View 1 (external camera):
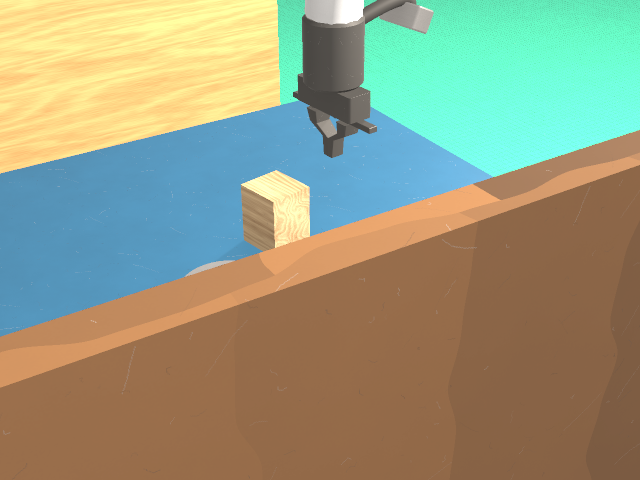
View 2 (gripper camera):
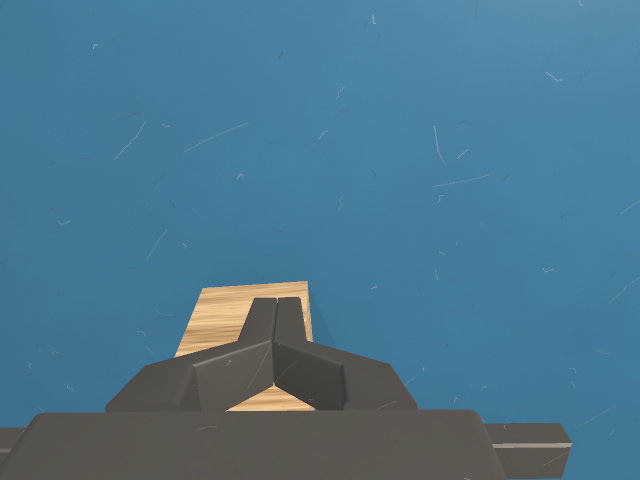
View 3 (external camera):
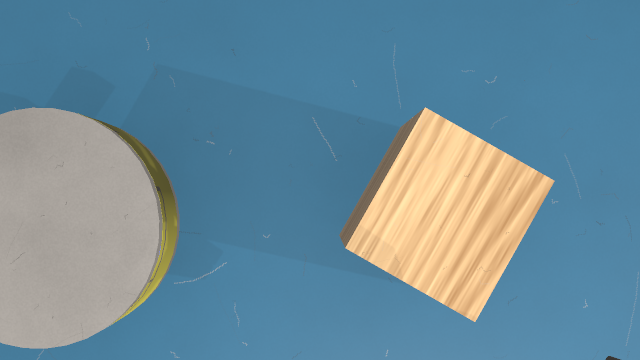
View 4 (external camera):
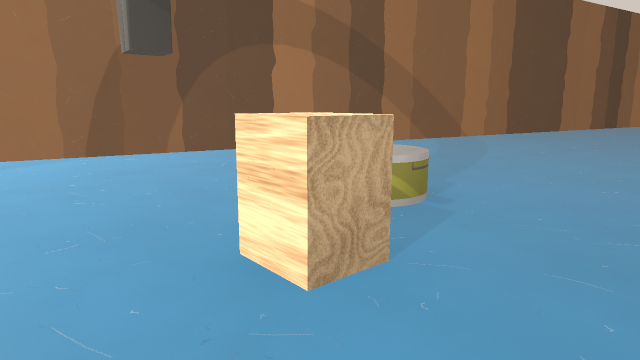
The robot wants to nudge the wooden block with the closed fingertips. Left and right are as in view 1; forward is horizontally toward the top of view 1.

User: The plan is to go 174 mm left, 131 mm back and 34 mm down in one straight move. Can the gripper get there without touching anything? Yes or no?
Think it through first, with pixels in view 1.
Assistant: Path of the gripper's tip: [333, 154] to [140, 253]
Height above the table: 86 mm to 52 mm
Nothing is in the way.
Answer: Yes
